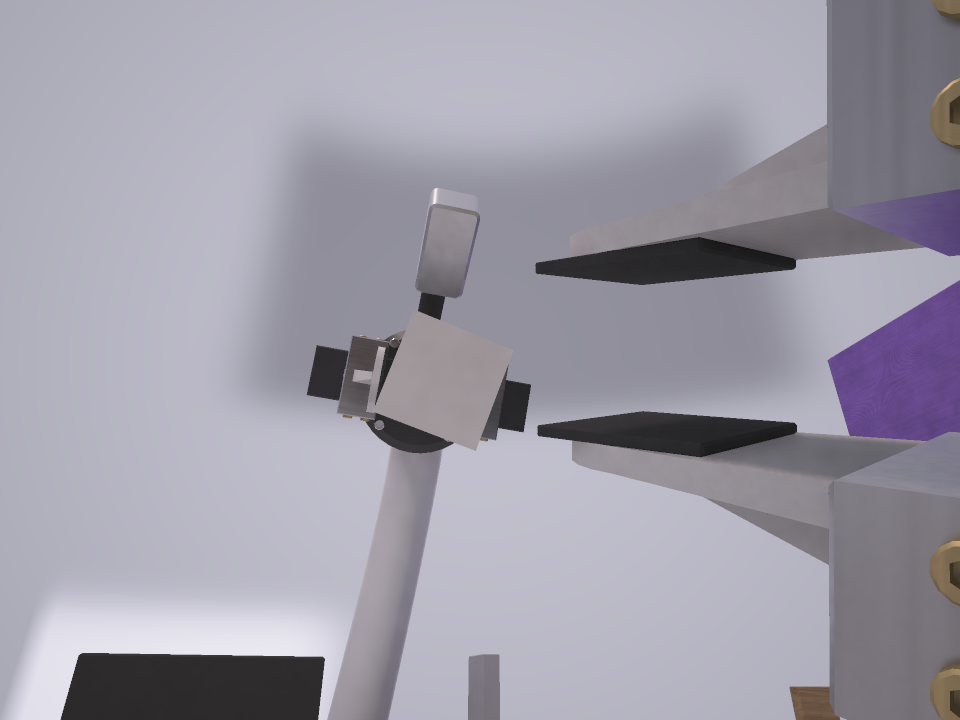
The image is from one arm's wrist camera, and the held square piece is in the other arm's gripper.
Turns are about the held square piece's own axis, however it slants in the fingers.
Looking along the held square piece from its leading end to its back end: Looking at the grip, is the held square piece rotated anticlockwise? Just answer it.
No
